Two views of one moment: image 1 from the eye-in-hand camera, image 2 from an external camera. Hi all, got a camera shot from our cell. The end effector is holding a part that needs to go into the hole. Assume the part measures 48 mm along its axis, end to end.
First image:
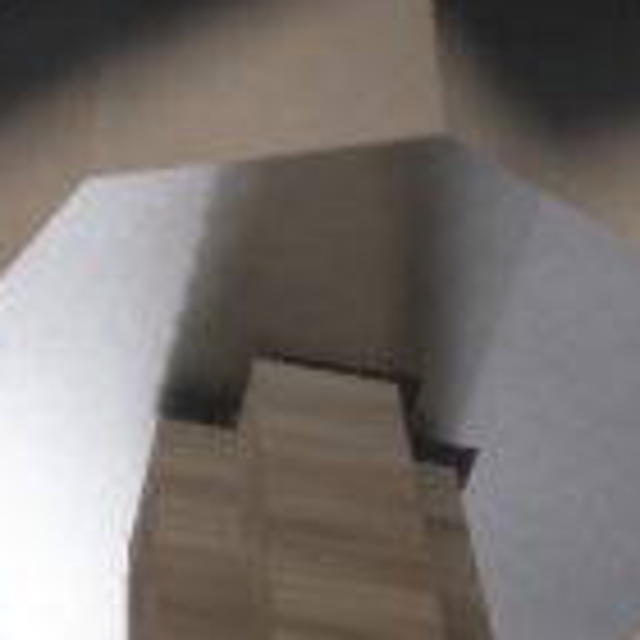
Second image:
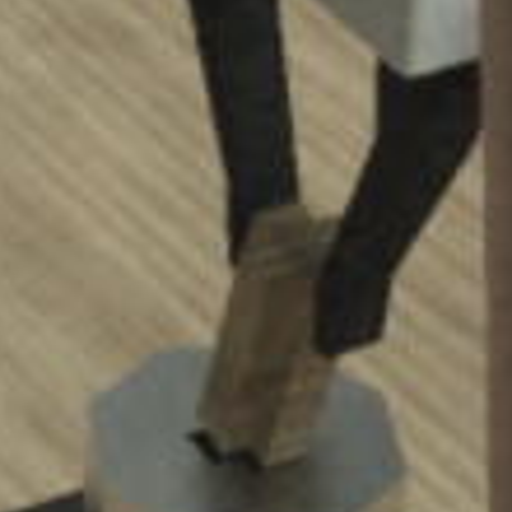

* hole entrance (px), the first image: (315, 475)

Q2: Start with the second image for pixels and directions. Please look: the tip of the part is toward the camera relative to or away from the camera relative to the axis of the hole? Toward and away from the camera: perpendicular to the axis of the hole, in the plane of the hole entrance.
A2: away

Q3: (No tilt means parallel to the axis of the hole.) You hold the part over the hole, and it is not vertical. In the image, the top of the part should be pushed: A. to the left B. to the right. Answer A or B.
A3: A
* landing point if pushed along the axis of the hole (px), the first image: (291, 470)
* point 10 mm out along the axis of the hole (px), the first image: (317, 607)
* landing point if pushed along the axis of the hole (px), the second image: (255, 431)

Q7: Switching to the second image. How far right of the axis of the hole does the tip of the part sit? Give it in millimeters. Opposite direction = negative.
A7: 1.4
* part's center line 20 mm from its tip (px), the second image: (277, 349)

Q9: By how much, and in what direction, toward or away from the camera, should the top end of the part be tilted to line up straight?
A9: 12° away from the camera

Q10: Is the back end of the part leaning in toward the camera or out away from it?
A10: toward
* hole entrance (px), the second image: (247, 434)
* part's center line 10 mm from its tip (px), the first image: (301, 606)
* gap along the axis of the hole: 2.4 mm
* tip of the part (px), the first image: (291, 500)
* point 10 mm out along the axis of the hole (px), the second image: (250, 389)
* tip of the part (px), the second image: (256, 421)
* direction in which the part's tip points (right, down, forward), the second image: [-0.08, 0.74, 0.67]
